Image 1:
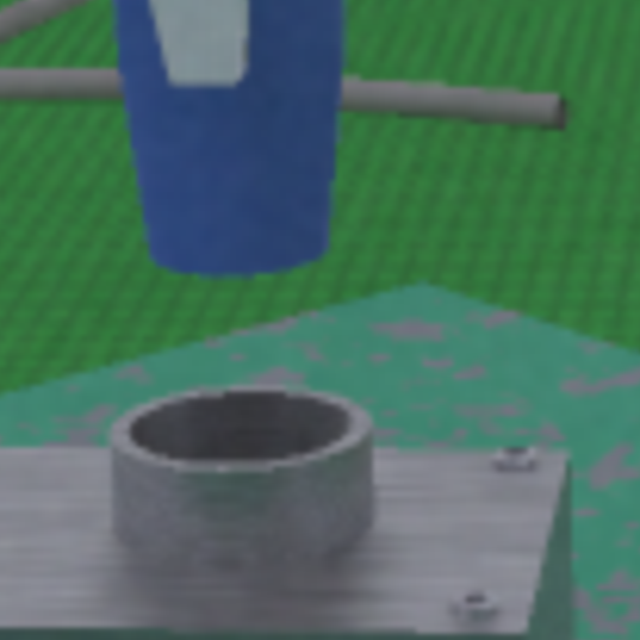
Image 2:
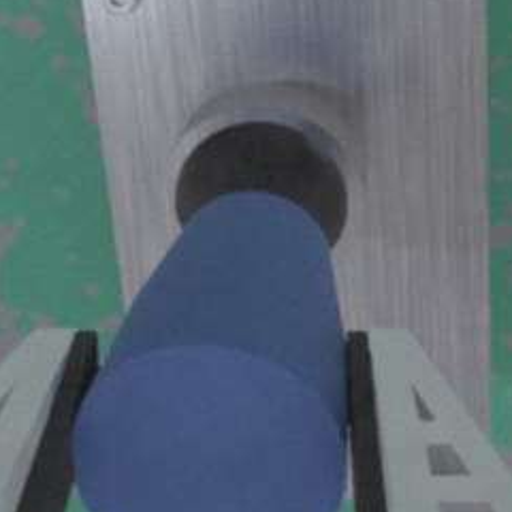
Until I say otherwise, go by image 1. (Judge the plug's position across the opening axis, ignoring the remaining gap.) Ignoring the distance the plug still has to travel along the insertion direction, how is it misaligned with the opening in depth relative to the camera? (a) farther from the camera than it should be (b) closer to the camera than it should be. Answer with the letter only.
b
